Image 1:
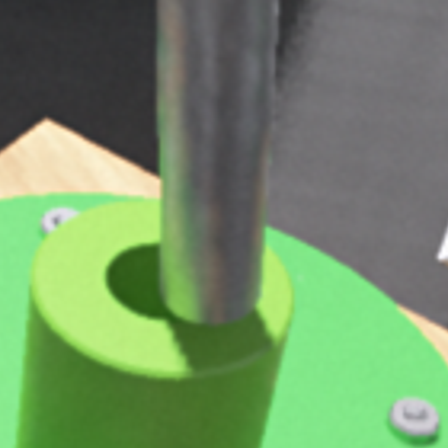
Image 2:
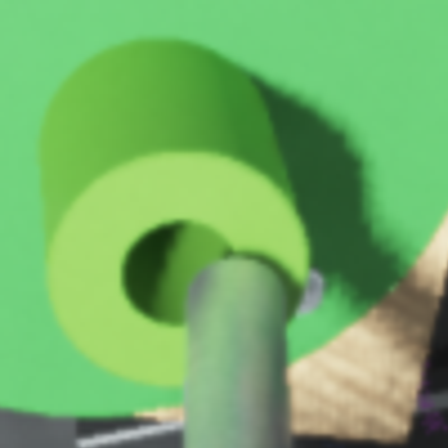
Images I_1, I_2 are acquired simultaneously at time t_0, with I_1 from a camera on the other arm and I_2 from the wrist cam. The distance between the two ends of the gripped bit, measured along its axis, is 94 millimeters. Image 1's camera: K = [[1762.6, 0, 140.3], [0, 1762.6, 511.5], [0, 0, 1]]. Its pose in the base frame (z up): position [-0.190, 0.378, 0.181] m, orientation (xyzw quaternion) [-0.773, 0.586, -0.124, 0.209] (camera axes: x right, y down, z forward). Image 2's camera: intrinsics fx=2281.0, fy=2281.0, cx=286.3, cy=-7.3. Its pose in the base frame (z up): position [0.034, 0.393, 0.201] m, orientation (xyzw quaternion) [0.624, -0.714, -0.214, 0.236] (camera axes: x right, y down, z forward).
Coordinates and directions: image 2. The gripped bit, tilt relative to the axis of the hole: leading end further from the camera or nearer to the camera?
nearer
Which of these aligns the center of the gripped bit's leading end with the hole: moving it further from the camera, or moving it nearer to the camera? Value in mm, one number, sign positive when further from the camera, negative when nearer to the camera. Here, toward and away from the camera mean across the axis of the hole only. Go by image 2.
-2.3
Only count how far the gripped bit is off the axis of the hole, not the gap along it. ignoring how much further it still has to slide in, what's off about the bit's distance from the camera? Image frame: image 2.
it's too far
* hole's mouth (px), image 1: (164, 281)
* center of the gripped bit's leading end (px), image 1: (211, 295)
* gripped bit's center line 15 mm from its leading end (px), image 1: (214, 155)
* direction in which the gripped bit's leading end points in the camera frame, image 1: [0.01, 0.64, 0.77]
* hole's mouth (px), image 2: (179, 273)
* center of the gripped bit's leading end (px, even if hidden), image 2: (236, 295)
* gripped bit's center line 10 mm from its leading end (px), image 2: (237, 360)
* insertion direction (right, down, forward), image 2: [-0.13, -0.35, 0.93]
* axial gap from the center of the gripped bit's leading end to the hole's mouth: 1.8 mm
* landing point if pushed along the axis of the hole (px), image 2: (234, 285)
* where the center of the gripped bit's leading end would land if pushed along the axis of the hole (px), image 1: (208, 311)
